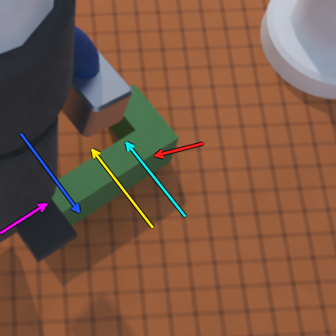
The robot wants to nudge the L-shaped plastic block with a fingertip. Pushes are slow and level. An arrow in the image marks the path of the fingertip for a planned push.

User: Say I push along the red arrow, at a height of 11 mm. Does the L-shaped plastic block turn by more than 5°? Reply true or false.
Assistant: false
